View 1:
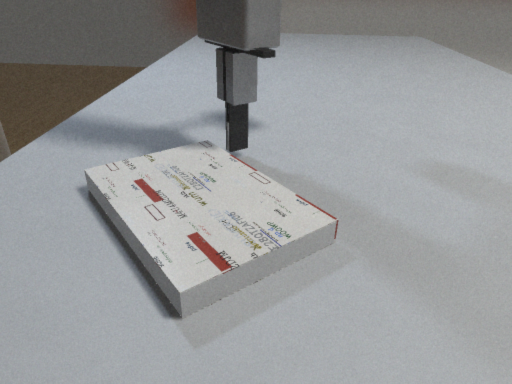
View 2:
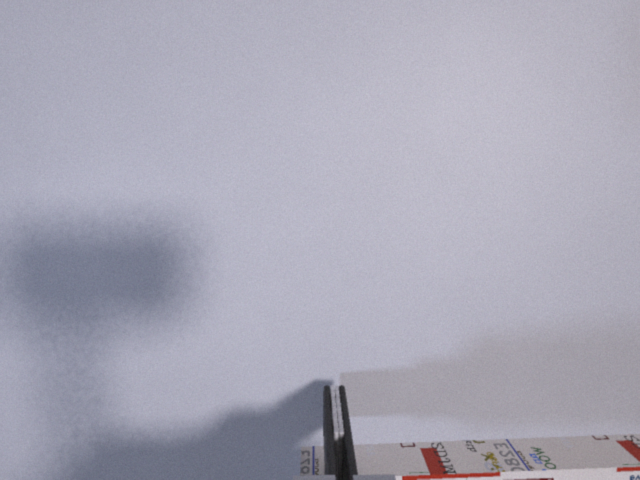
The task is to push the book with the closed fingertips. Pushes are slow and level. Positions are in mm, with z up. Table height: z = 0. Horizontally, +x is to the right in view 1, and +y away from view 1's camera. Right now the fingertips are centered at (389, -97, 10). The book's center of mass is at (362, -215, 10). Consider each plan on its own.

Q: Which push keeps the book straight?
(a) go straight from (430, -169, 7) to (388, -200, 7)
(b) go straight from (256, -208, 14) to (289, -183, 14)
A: (a)
